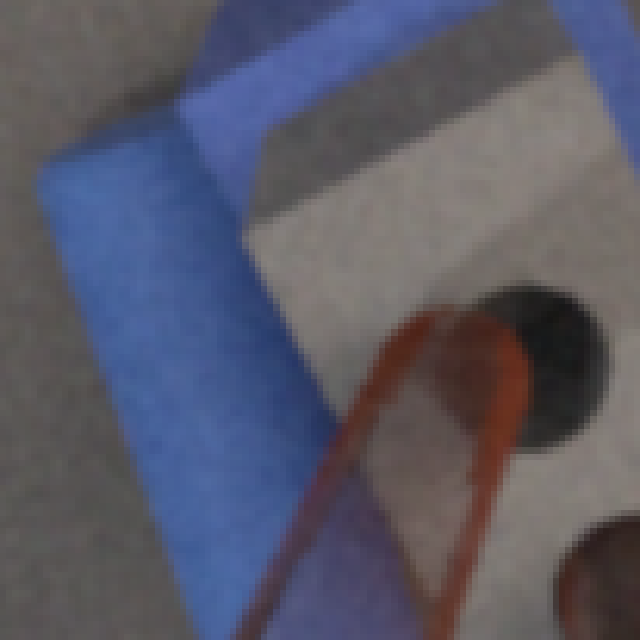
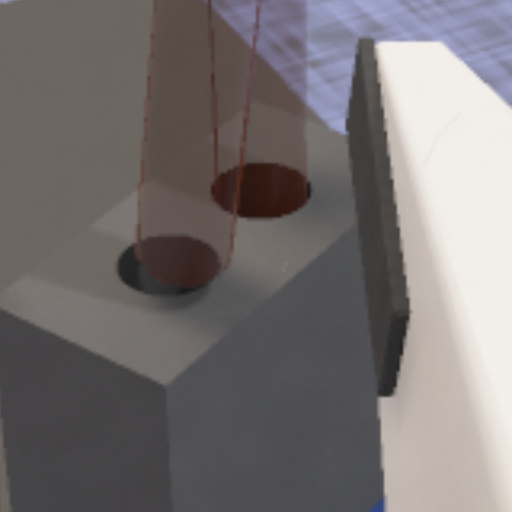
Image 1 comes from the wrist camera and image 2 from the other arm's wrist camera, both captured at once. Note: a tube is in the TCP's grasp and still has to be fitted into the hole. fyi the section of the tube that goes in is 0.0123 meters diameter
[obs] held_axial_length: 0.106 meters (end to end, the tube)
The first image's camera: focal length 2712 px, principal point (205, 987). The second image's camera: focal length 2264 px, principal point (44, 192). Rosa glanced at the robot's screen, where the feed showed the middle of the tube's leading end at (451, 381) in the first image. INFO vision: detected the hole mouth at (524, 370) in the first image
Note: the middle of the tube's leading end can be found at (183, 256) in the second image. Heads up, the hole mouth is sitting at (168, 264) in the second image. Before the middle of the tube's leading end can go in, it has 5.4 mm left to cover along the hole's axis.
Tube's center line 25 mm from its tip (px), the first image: (409, 483)
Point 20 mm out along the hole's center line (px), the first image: (540, 434)
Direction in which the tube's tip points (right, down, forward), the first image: [0.19, -0.47, 0.86]
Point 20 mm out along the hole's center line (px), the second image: (161, 136)
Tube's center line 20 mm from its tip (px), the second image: (194, 134)
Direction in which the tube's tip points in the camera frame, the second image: [-0.03, 0.75, 0.66]
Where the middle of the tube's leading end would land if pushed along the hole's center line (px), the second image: (184, 290)
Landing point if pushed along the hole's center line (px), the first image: (449, 365)
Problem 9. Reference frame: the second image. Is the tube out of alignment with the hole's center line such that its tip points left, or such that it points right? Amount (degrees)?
6° left
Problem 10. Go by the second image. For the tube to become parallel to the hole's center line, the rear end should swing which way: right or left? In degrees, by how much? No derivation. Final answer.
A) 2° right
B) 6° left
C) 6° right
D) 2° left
B
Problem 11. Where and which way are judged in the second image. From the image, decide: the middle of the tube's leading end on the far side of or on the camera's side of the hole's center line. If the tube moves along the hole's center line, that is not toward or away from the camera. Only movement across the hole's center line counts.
Camera's side
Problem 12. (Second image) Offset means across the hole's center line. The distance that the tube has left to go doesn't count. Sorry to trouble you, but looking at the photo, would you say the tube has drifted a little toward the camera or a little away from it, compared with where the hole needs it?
toward
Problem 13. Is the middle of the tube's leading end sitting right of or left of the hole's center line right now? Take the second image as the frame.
Right
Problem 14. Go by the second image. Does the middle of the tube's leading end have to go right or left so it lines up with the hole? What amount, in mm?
2 mm left
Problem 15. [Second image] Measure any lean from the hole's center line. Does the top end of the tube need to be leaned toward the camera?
No
